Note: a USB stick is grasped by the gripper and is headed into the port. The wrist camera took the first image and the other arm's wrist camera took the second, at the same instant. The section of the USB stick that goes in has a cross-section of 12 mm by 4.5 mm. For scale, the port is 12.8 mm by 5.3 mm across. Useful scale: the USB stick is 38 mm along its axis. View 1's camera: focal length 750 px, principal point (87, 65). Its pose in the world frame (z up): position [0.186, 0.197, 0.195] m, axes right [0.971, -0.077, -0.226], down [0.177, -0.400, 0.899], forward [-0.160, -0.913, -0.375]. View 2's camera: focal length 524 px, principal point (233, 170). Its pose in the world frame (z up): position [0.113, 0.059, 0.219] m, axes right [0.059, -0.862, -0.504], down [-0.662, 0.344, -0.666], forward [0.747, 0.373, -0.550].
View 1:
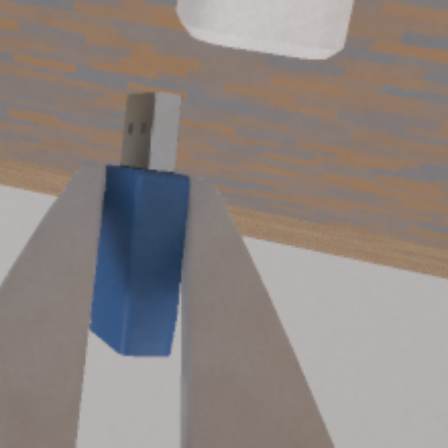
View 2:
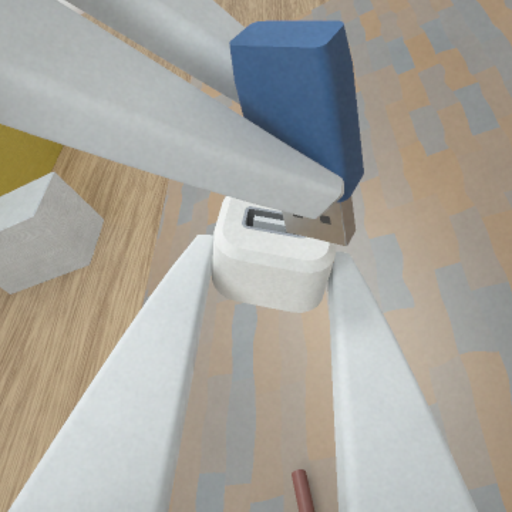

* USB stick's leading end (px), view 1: (153, 94)
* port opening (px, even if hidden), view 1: (249, 39)
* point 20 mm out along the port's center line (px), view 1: (224, 169)
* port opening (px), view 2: (275, 222)
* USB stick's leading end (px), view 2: (320, 231)
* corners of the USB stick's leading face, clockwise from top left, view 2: (296, 217), (356, 230), (347, 247), (285, 232)
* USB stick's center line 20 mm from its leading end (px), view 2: (304, 141)
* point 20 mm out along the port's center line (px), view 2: (287, 150)
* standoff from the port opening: 12.1 mm
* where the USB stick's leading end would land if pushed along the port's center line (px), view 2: (310, 272)
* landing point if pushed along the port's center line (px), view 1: (166, 19)
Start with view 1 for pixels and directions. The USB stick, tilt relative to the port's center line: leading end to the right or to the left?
left
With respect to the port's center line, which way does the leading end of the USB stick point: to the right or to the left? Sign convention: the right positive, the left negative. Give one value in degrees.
-5
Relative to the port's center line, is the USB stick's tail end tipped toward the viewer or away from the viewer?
toward
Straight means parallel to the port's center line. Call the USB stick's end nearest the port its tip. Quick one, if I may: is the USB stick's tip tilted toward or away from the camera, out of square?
Away
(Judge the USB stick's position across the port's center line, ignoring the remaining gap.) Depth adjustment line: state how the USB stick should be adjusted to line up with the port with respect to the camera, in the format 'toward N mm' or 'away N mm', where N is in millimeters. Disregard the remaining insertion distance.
toward 7.0 mm
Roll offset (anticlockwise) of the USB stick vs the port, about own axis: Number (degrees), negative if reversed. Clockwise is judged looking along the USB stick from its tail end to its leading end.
-20
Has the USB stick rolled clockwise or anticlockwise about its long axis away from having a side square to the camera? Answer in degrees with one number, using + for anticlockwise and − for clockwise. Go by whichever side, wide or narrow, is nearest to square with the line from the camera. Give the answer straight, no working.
-23
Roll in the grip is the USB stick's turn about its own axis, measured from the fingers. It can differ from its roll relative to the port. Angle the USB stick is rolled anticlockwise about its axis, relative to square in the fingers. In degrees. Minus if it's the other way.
-20
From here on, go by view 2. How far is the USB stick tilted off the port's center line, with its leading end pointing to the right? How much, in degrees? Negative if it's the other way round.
+17
